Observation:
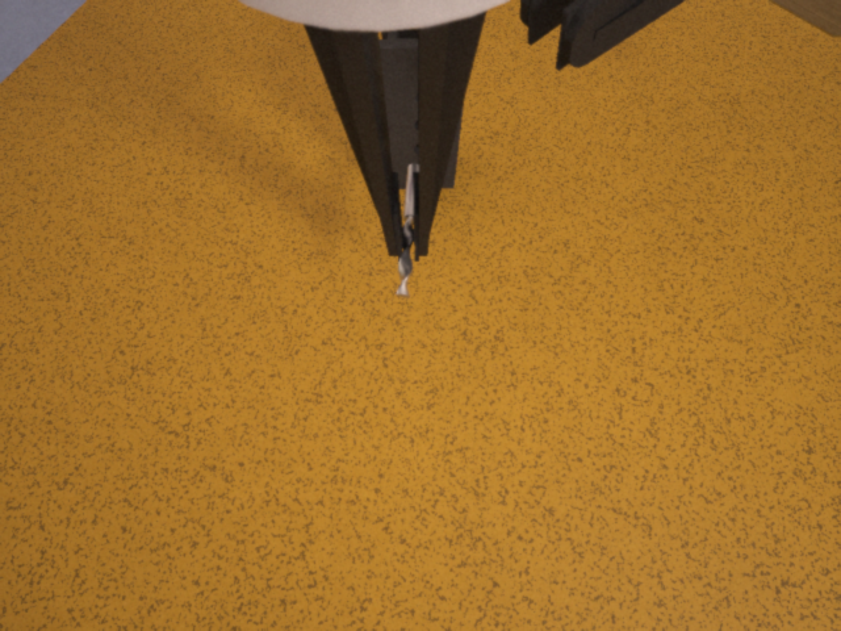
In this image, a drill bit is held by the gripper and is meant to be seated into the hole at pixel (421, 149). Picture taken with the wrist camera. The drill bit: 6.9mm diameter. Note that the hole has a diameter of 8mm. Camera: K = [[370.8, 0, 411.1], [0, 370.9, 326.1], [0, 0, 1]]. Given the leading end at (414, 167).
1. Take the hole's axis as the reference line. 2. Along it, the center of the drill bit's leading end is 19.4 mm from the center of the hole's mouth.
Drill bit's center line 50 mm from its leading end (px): (407, 248)
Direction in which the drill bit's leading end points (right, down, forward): [0.07, -0.93, 0.37]
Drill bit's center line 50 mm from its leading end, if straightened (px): (413, 248)
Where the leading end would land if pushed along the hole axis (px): (414, 140)
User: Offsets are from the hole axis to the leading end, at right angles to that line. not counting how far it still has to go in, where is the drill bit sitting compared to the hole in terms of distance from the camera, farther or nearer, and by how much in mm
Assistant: nearer, 6 mm
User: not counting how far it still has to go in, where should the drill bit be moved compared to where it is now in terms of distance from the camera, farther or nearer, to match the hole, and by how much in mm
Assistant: farther, 6 mm
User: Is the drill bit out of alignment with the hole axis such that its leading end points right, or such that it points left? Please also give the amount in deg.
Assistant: Right, 3.6°
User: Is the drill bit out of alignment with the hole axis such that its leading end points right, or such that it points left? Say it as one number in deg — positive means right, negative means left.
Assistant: 3.6
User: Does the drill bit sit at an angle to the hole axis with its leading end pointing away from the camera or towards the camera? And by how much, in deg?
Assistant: Towards, 0.7°
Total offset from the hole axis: 7 mm
